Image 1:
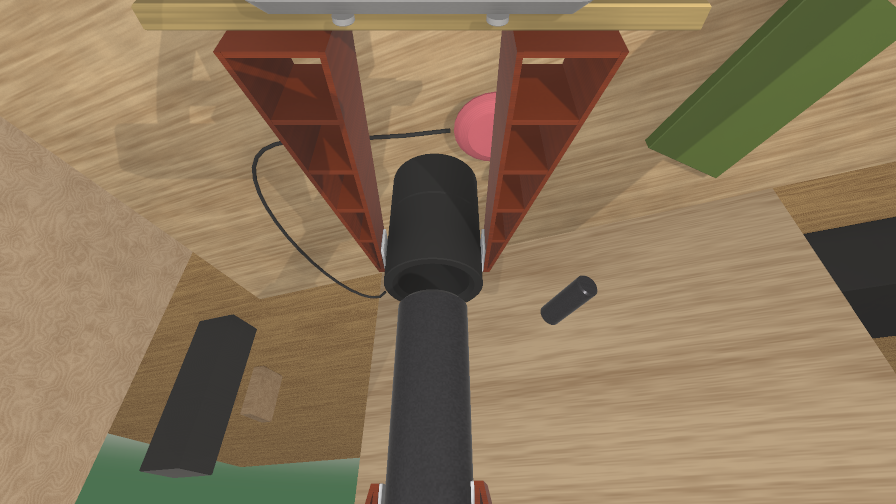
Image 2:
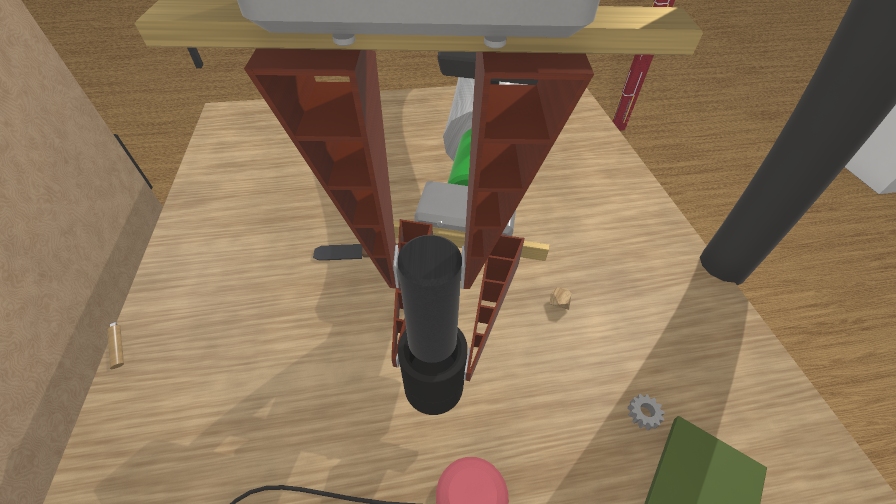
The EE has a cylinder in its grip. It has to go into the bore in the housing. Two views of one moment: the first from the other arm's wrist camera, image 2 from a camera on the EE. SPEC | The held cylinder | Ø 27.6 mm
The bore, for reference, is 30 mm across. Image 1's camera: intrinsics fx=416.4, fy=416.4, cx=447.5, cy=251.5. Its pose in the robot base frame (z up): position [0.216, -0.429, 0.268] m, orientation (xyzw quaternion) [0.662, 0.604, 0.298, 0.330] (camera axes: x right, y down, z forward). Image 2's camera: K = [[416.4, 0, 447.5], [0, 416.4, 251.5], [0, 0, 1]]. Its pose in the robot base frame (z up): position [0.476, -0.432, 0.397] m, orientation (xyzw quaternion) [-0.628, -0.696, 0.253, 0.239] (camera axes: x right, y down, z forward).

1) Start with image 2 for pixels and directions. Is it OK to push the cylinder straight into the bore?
Yes. It's lined up and straight, so guide it straight in.
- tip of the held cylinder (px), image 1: [433, 304]
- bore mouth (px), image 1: [433, 286]
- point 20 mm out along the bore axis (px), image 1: [432, 331]
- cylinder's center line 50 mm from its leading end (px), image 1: [430, 437]
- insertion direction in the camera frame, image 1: [0.00, -0.82, 0.57]
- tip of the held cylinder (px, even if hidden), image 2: [432, 341]
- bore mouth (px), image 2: [432, 348]
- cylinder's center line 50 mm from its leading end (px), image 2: [430, 293]
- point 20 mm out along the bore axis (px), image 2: [432, 331]
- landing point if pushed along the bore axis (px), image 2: [432, 347]
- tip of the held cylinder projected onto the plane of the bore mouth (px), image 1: [433, 286]
